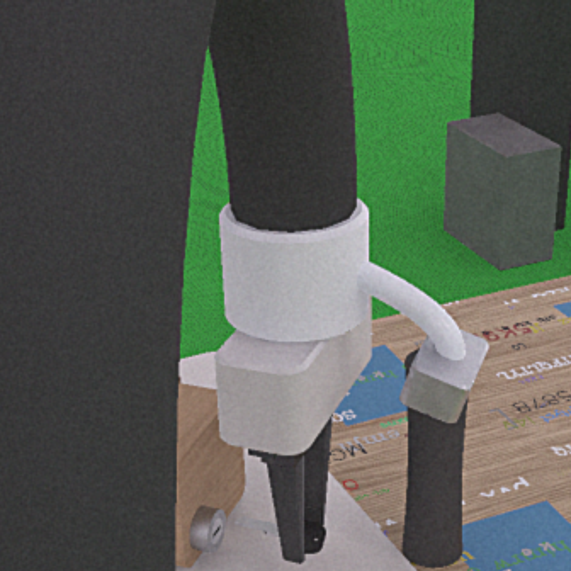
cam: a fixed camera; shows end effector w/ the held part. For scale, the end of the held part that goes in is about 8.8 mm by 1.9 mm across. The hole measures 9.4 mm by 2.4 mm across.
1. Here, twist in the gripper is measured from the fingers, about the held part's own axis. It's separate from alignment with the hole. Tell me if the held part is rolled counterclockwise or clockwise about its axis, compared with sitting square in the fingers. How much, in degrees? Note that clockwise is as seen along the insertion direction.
Unclear from this view: somewhere between 19° clockwise and 31° counterclockwise. A closer look or another angle would help.

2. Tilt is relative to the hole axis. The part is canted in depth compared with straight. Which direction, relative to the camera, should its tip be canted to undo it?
Away from the camera

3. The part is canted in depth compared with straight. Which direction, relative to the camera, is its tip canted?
Toward the camera

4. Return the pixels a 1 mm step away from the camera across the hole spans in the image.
0.6

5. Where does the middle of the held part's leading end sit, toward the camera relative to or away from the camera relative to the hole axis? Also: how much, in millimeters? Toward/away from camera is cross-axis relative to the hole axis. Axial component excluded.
Unclear from this view: probably between 7 mm toward and 4 mm away. A closer look or another angle would help.

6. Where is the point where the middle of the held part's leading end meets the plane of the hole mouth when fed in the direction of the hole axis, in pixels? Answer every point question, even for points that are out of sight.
(217, 517)

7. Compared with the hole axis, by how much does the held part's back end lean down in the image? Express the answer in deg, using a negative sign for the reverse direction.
0

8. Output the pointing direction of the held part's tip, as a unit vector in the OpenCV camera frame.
[-0.97, -0.19, 0.15]

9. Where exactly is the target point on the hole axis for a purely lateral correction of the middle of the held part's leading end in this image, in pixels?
(235, 535)

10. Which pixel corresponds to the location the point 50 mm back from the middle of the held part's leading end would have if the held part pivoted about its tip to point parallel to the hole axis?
(319, 539)

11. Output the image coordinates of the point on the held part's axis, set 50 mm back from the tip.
(323, 540)

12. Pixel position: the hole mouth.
(216, 531)

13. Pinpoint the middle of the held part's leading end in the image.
(236, 521)

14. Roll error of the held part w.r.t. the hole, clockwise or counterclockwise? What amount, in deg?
Hard to tell from this view: probably between 16° clockwise and 34° counterclockwise. A closer look or another angle would help.
